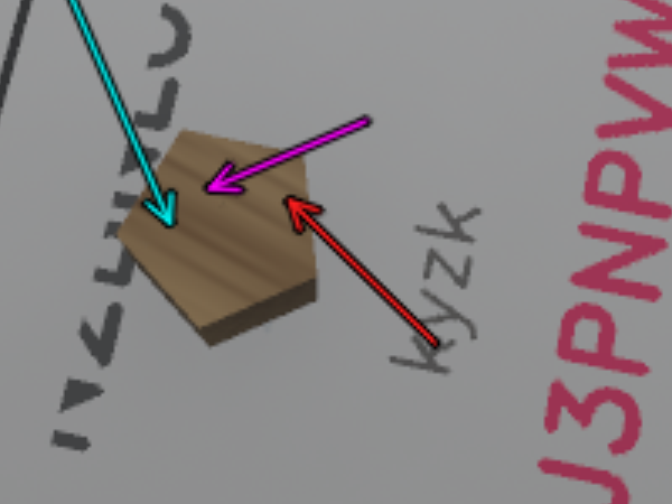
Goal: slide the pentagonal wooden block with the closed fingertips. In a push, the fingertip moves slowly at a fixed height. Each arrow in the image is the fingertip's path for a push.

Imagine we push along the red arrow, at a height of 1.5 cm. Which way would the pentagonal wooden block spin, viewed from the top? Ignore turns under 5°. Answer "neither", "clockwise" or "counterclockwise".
counterclockwise
